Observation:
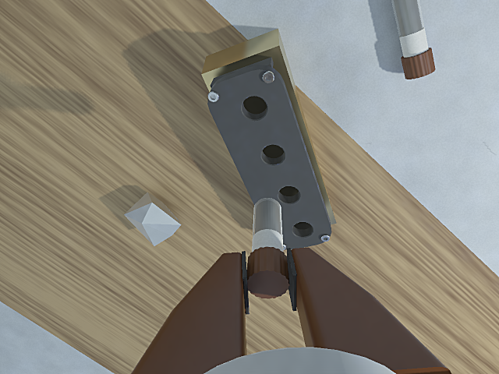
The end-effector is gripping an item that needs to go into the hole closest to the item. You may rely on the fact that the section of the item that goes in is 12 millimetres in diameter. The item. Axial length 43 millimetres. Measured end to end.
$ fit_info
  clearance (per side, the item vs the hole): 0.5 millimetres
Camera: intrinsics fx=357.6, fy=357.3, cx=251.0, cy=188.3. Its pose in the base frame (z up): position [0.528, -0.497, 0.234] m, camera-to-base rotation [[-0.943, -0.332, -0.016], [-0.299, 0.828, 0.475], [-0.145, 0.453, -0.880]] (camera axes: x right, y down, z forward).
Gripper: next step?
Tilt the item's rear end 3° left, pivoting on its leading end. Move the item 0.7 mm right and 2.3 mm away from the camera. Then push it straight in.

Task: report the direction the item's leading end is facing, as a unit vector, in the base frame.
[0.15, -0.10, -0.98]

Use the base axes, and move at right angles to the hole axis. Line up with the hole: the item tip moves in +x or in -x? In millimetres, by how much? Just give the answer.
-x, 1.3 mm

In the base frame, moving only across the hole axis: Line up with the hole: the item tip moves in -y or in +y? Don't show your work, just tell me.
+y

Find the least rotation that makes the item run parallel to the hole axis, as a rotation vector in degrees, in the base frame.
[-2, 3, -1]

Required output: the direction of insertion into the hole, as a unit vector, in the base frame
[0.10, -0.13, -0.99]
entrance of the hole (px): (272, 155)
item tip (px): (267, 207)
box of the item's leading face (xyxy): [255, 197, 279, 216]
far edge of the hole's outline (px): (272, 165)
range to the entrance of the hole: 20.1 cm
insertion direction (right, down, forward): [0.09, -0.59, 0.80]
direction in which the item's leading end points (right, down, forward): [0.03, -0.58, 0.81]
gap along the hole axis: 49.0 mm
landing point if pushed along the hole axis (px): (271, 151)
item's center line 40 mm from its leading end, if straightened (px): (261, 278)
